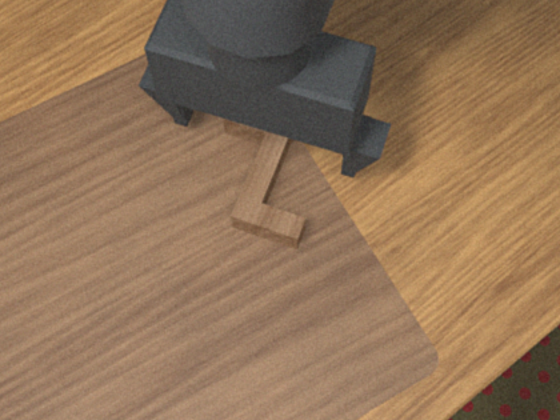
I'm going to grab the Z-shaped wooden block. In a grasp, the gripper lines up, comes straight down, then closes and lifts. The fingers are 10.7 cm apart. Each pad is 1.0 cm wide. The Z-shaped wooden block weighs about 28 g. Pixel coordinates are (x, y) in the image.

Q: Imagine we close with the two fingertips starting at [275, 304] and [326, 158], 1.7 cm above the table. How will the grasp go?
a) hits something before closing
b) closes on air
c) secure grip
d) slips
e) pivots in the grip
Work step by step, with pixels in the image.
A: Way in: clear.
The fingers overlap it by 0.4 cm from their tips.
Width at the pads: 1.5 cm
Once gripped, the pads press on it head-on.
Weight: about 28 g
Center of mass: [263, 174], 4.9 cm horizontally from the middle of where it's gripped
The pads can hold that.
Answer: c
